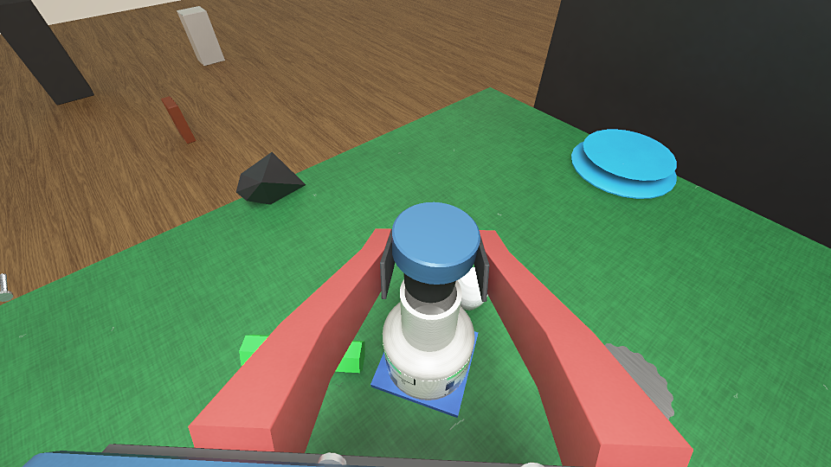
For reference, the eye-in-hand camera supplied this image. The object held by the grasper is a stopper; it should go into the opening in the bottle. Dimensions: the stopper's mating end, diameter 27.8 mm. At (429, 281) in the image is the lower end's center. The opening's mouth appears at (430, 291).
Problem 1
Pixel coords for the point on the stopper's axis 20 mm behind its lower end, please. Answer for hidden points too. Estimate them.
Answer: (432, 256)

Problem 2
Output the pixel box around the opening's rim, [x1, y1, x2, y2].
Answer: [404, 270, 456, 315]

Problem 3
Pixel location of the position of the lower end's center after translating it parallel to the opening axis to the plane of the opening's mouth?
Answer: (428, 294)

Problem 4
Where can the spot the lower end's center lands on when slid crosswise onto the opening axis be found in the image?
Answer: (431, 278)

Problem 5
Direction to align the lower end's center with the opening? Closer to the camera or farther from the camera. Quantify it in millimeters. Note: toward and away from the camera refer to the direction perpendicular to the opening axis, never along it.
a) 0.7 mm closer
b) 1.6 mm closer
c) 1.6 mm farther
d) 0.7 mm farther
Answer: c

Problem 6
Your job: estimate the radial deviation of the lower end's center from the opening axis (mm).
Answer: 1.9
